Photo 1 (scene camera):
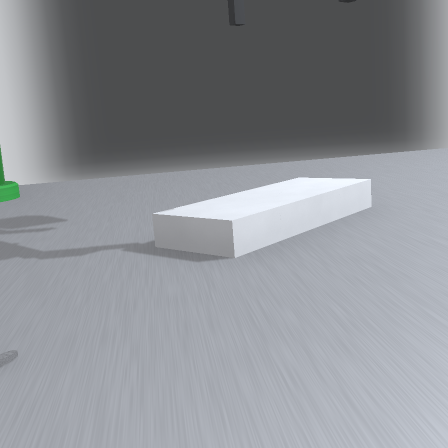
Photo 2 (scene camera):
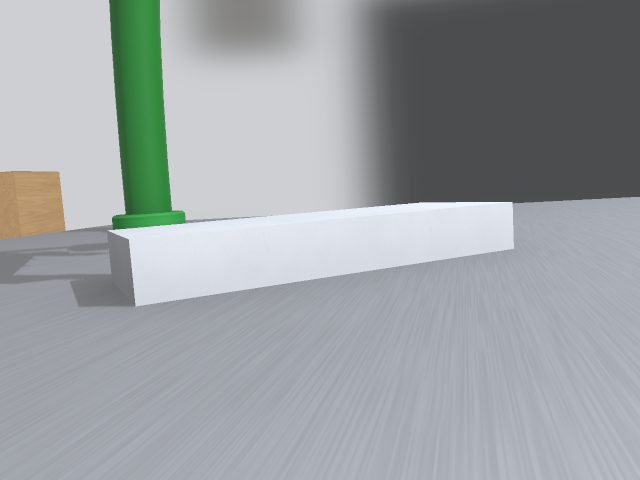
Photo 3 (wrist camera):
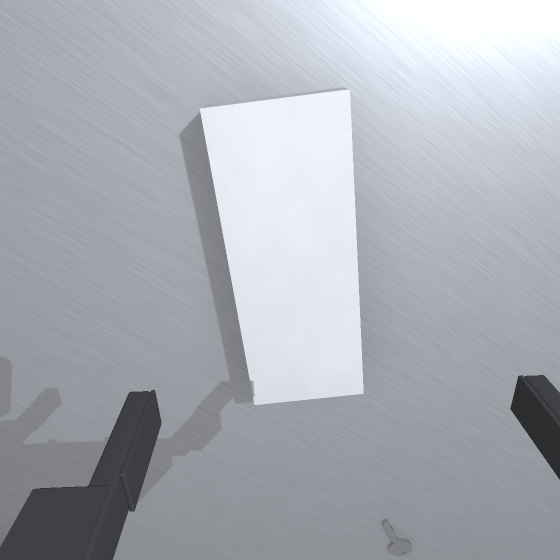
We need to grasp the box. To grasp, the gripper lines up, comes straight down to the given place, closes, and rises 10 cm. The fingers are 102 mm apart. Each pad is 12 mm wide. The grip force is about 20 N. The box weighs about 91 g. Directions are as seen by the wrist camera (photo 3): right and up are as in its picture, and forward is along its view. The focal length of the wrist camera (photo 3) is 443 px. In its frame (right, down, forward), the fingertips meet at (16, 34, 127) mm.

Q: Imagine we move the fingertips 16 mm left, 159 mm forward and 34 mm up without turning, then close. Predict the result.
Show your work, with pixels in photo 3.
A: Open fingertips: (201, 283) and (359, 277)
Their height above the table: 6 mm
Way in: clear.
The fingers overlap it by 19 mm from their tips.
Width at the pads: 76 mm
Once gripped, the pads press on it head-on.
Weight: about 91 g
Center of mass: (293, 264), 14 mm horizontally from the middle of where it's gripped
The pads can hold that.
Answer: It's held firmly, and lifts cleanly.
